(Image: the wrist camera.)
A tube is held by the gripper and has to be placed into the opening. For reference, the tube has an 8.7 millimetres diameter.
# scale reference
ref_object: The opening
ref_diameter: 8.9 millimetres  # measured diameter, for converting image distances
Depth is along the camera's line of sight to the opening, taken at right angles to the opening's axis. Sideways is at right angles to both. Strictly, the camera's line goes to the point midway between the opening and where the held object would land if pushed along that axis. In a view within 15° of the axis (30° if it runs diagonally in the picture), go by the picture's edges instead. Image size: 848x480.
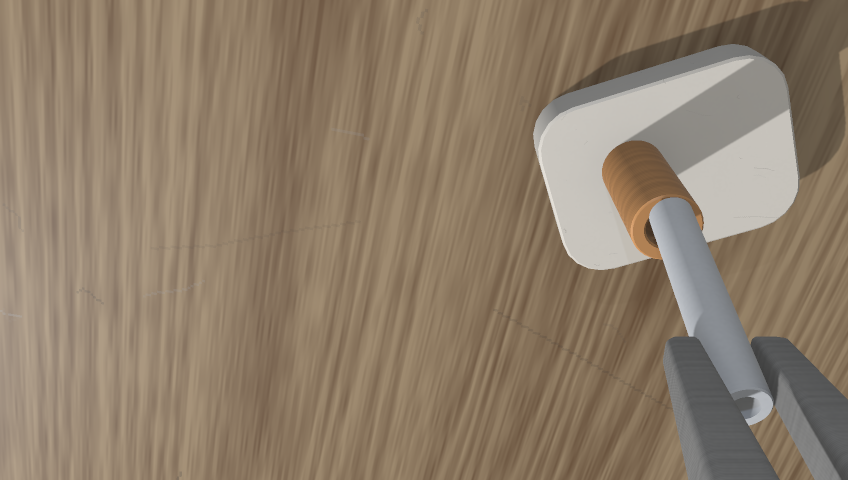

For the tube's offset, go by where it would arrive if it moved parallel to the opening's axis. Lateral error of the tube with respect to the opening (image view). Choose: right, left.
Right

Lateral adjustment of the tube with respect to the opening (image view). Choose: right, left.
Left

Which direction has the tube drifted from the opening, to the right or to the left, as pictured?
It has drifted to the right.

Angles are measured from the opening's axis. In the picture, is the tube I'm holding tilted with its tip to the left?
No

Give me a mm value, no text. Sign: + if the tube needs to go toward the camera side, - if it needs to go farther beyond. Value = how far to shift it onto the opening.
-3.6

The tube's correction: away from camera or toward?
Away from the camera.

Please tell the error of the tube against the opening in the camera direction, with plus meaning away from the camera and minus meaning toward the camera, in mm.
-3.6 mm

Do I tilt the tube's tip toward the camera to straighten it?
No.
